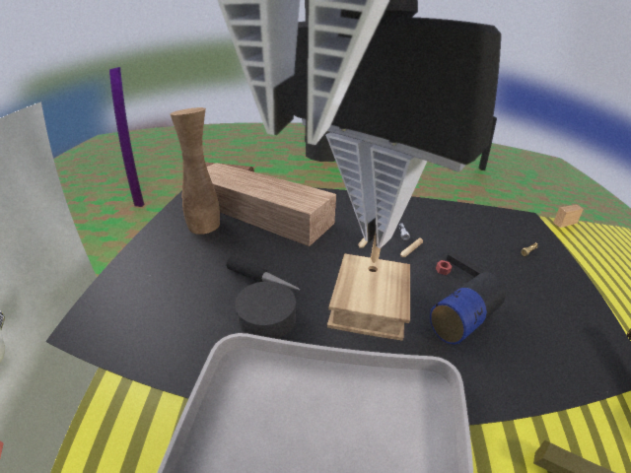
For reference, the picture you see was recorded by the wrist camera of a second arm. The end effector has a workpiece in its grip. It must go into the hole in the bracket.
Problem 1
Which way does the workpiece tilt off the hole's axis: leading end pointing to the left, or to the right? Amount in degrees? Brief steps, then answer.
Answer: Leading end at (373, 262)
10 mm back along its center line: (375, 251)
If it were straight, that would be at (375, 251)
The difference has a component of 0.0 px to the right
At about 1.32 px/mm, that's 0.0 / 1.32 = 0.0 mm
Its rear end leans asin(0.0 / 10) = 0° that way
Final answer: 0°
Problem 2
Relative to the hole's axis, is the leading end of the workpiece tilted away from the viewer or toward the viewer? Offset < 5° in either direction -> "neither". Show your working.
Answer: Leading end at (373, 262)
10 mm back along its center line: (375, 251)
If it were straight, that would be at (375, 251)
The difference has a component of 0.0 px toward the viewer
At about 0.77 px/mm, that's 0.0 / 0.77 = 0.0 mm
Its rear end leans asin(0.0 / 10) = 0° that way
Final answer: neither
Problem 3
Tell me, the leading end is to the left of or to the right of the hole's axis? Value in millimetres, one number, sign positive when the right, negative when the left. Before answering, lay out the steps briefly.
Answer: Leading end at (373, 262), hole at (372, 269)
Gap along the axis ≈ 6.3 mm
Pushed straight in, it lands at (372, 268)
Its miss has a component of 0.1 px to the left
Scale that way ≈ 1.27 px/mm
Offset = 0.1 / 1.27 = 0.1 mm
Final answer: -0.1
